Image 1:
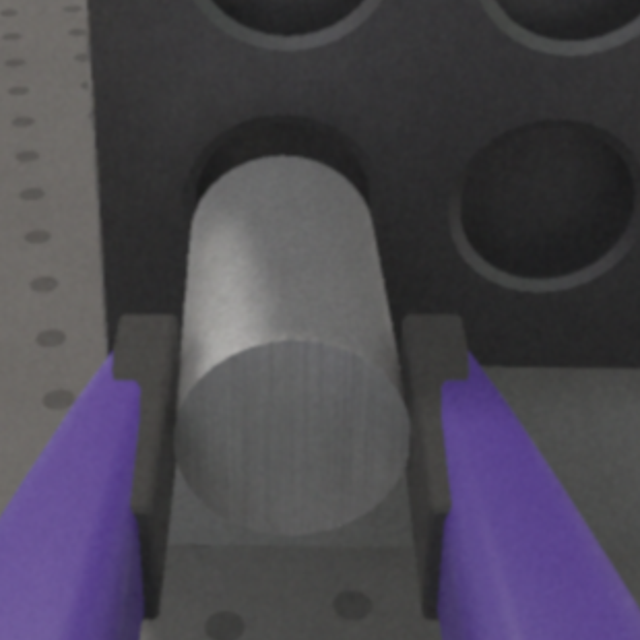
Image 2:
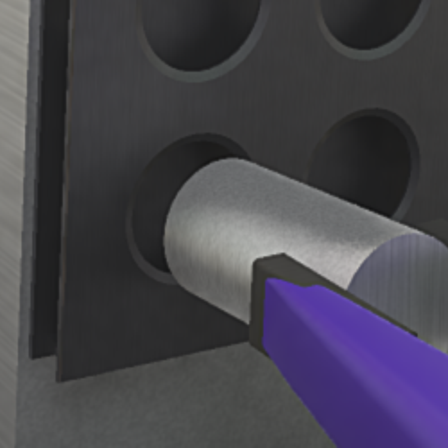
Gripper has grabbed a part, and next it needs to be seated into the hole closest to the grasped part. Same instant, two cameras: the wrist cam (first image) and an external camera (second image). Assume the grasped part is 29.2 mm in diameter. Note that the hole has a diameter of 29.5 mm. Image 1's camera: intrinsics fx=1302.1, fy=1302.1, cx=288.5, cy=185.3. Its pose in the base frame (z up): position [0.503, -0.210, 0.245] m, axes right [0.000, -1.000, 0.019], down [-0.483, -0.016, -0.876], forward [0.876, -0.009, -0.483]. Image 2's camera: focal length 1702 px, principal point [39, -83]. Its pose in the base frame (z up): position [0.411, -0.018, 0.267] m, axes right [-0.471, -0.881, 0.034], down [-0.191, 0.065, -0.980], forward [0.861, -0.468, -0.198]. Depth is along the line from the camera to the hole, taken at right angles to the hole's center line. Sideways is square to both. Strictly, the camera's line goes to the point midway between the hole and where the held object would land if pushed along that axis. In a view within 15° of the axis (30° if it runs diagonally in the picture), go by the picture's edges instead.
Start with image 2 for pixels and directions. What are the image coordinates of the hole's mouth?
[193, 209]

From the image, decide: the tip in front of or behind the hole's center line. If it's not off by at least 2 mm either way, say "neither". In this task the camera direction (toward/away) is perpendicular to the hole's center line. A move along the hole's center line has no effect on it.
neither

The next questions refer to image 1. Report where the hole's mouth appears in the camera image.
[282, 204]

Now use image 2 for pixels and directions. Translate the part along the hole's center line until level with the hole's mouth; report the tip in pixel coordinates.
[193, 209]

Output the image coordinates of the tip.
[223, 228]

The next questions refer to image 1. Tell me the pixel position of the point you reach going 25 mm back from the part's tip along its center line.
[286, 320]

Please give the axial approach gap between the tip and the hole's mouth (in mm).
11.2

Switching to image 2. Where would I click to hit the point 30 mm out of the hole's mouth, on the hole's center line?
[277, 261]

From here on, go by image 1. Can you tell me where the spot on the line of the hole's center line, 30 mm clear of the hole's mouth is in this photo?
[281, 304]

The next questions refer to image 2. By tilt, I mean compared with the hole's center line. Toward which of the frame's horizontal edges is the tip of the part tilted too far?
Toward the bottom edge

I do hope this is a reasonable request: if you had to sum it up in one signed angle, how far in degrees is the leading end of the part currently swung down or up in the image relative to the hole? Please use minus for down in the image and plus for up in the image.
-4°

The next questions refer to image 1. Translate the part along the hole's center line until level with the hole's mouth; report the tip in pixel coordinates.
[282, 205]

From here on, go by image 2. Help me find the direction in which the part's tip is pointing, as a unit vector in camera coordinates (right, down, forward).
[-0.50, -0.12, 0.86]

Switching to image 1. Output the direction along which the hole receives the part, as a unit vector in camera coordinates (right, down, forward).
[0.00, -0.48, 0.88]

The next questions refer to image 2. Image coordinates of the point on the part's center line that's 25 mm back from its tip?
[299, 264]

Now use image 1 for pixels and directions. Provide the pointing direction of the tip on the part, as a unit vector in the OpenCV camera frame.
[-0.03, -0.42, 0.90]

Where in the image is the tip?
[282, 239]
